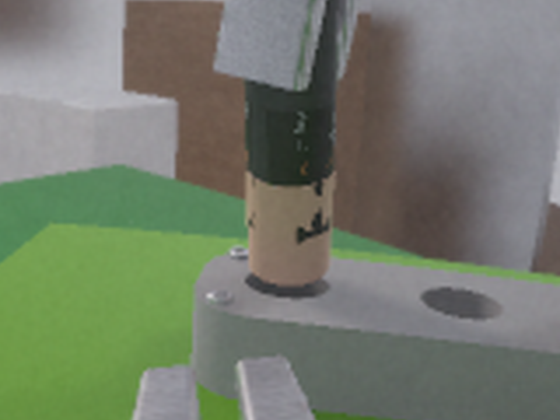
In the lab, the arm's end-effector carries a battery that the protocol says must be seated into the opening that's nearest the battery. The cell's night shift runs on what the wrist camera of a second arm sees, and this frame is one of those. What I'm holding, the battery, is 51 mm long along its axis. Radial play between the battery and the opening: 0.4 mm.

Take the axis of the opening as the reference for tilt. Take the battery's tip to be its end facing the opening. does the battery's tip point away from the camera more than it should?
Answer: yes
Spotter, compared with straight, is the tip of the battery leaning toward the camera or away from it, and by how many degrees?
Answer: Away from the camera, 15°
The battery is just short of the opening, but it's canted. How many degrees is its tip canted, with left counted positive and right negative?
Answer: -3°
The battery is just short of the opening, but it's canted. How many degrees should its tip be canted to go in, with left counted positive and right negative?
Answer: +3°
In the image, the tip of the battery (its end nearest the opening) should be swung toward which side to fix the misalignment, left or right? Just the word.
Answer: left
